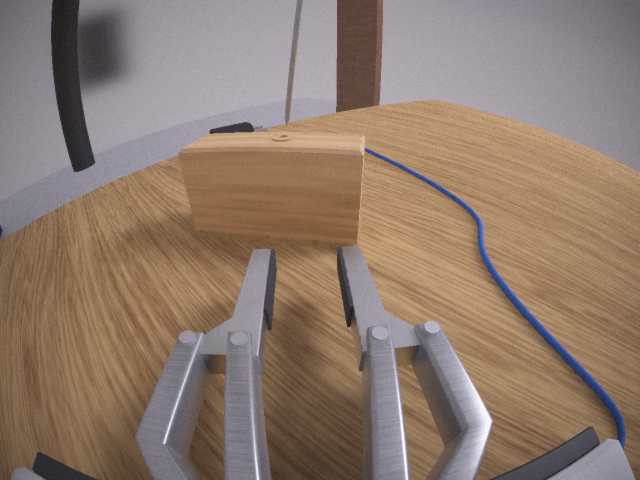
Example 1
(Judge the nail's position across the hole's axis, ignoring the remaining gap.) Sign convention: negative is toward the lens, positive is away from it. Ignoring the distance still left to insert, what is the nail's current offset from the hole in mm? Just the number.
-10.8
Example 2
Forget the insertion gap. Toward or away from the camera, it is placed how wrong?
Too much toward the camera
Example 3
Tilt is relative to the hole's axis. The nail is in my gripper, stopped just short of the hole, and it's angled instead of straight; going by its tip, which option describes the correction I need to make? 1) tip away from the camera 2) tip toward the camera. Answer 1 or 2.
2
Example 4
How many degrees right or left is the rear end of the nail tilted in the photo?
7° right.
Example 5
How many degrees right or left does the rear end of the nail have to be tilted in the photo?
7° left.
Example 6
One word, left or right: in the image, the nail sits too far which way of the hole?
right
